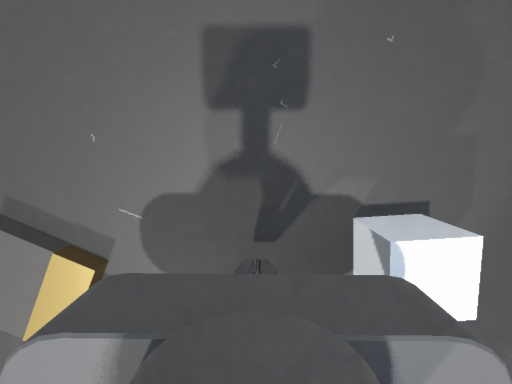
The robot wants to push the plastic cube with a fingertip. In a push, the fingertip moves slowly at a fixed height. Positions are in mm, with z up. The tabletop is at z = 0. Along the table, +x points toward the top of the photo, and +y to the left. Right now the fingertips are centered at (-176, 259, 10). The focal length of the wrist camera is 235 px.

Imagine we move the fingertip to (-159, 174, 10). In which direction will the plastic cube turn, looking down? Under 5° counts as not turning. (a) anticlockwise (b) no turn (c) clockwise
c
